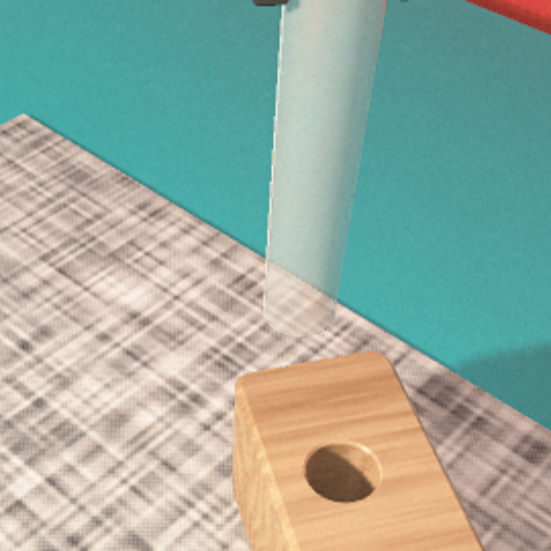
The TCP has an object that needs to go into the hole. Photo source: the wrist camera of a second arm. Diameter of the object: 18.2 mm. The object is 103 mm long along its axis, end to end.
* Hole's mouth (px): (343, 470)
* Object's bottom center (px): (298, 314)
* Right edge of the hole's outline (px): (380, 476)
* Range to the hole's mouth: 20.6 cm

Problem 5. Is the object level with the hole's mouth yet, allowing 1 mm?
No
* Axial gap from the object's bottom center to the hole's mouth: 26.1 mm
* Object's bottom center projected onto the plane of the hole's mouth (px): (290, 386)
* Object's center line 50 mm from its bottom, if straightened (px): (320, 117)

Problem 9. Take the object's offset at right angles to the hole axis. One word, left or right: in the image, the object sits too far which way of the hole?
left

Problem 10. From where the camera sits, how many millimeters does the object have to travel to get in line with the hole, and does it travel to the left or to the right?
18.0 mm, to the right

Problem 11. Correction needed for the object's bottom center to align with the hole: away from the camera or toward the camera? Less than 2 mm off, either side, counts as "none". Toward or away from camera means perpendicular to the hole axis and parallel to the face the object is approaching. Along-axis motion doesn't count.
Toward

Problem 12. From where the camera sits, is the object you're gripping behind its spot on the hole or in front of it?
Behind

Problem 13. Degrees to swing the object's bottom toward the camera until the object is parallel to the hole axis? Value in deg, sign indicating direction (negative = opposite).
0

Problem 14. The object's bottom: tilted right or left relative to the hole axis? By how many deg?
0°

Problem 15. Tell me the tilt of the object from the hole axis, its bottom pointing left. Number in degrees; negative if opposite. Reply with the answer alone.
0
